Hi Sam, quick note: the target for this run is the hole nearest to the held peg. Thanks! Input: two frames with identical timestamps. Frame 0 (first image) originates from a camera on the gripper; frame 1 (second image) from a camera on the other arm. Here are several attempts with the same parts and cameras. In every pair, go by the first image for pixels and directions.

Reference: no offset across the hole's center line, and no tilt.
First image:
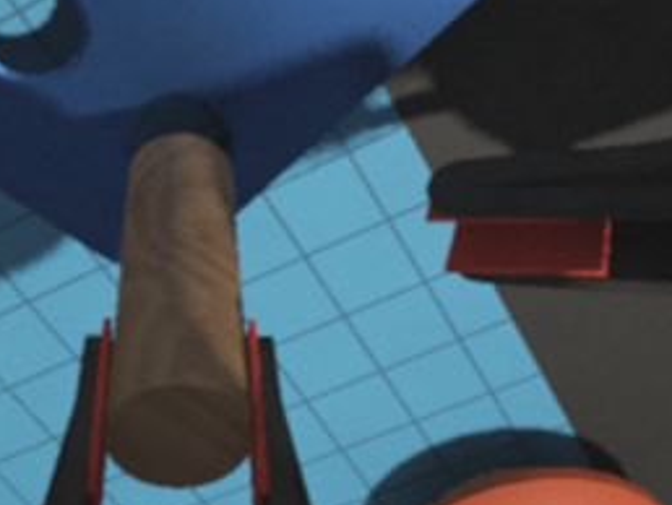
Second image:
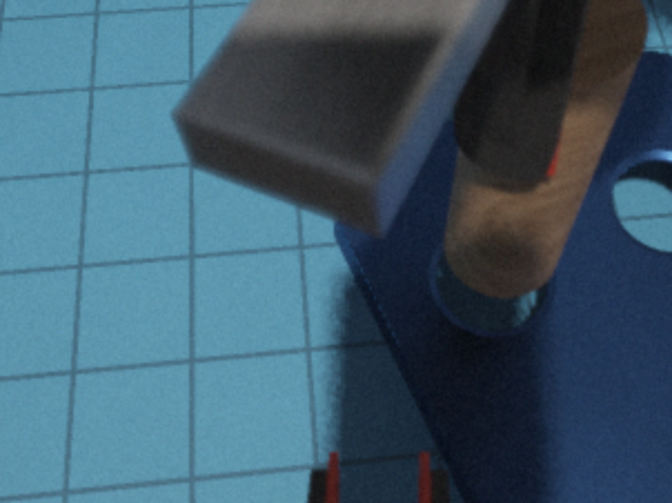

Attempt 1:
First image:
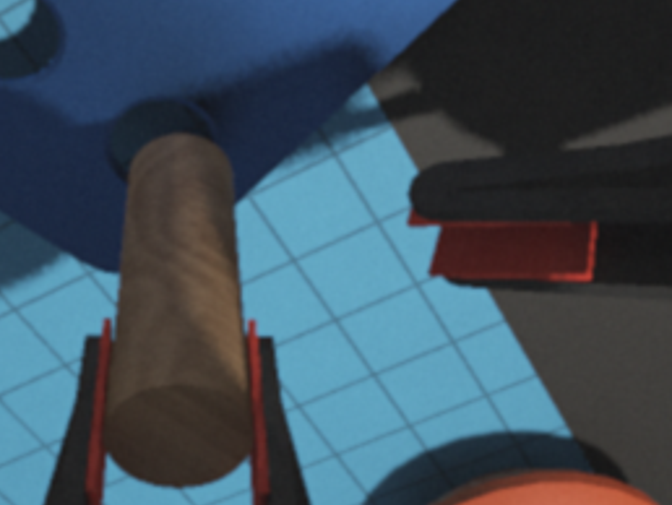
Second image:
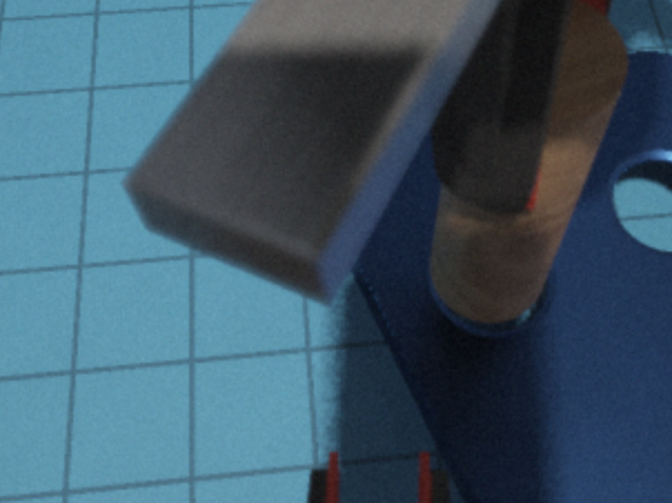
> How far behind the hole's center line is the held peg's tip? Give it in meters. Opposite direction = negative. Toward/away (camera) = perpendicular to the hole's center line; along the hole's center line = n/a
0.0006
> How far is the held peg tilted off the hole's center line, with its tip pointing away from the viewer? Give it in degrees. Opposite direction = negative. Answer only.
0
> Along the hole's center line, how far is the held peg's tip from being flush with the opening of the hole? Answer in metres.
0.0094 m

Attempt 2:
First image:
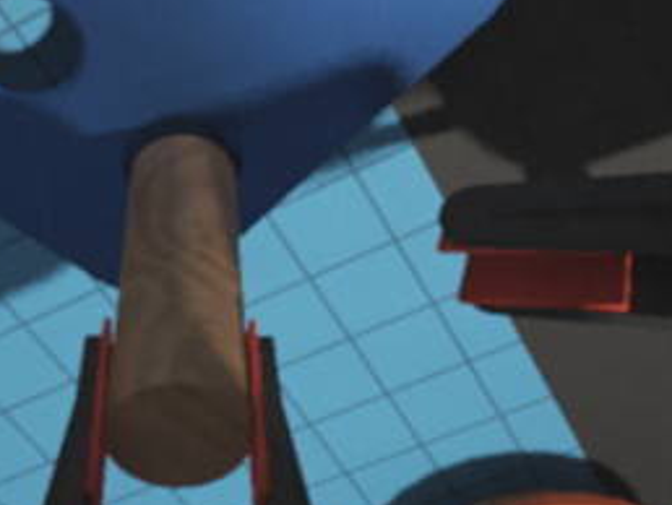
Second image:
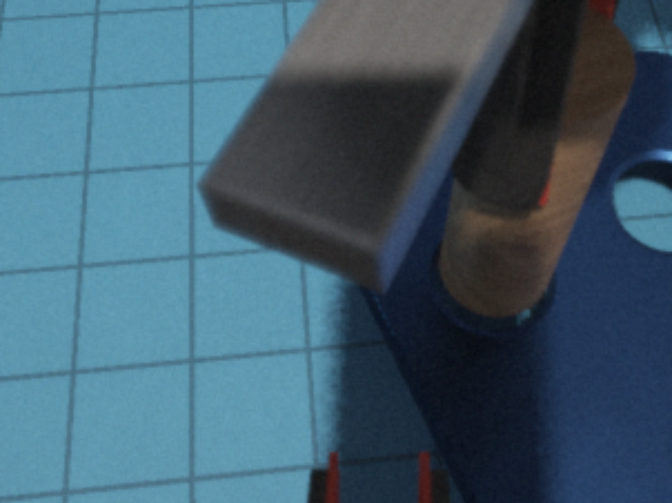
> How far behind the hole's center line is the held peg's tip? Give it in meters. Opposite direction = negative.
0.0001
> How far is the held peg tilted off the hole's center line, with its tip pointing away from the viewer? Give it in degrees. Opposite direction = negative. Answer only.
0
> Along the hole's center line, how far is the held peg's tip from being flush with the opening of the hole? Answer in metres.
0.0048 m

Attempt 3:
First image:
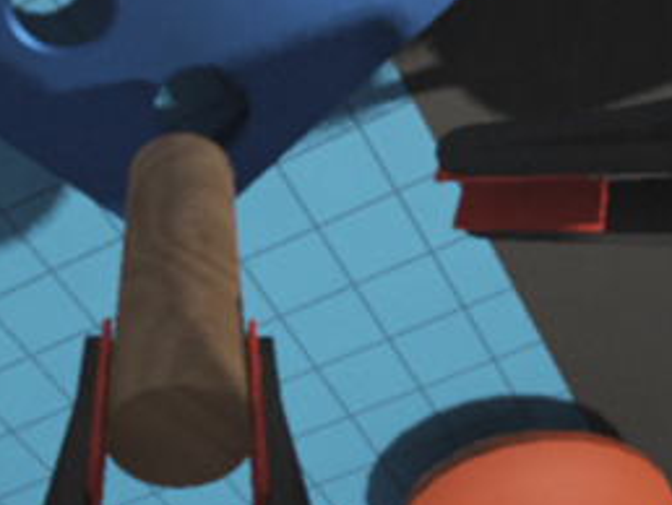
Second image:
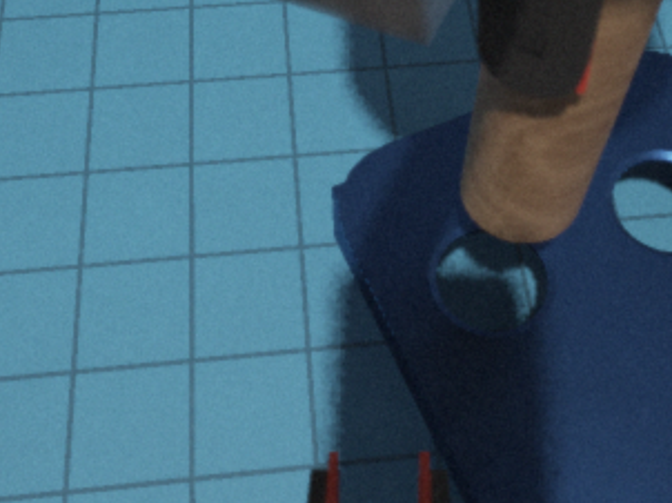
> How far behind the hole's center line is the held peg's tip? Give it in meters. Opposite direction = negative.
-0.0001
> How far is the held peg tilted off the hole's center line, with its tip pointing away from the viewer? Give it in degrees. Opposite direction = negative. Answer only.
0
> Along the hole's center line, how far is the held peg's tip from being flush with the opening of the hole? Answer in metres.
0.0233 m

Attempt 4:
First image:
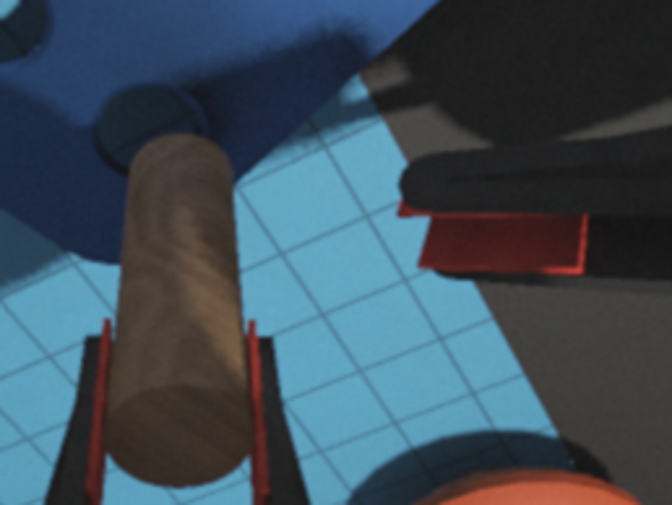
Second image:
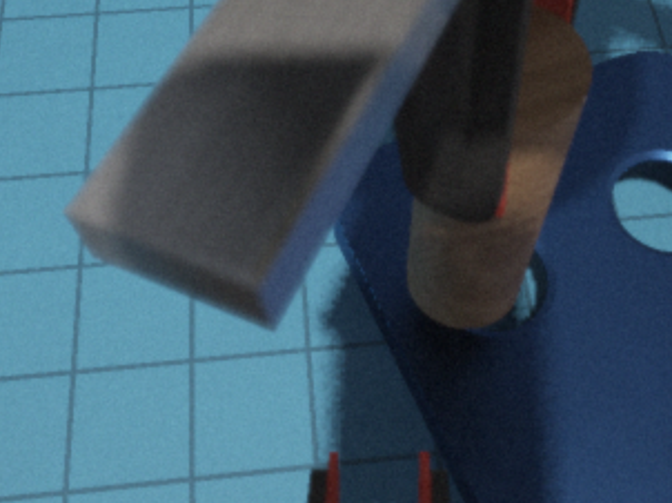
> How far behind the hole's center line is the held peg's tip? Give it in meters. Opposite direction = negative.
0.0036
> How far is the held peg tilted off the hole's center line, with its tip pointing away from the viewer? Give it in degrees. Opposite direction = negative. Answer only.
0
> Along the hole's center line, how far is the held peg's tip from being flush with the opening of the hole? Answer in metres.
0.0085 m

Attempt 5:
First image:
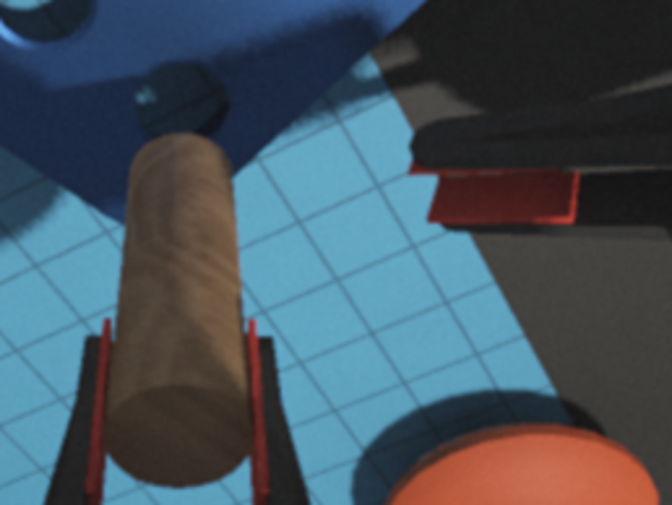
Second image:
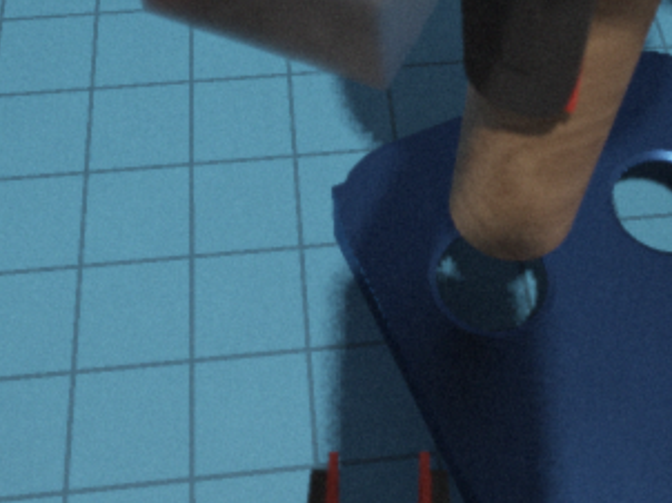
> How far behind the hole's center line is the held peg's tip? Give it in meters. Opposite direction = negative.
0.0001
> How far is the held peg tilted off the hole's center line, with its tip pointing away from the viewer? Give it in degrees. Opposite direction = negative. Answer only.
0
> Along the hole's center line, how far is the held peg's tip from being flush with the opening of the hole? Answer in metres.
0.0250 m
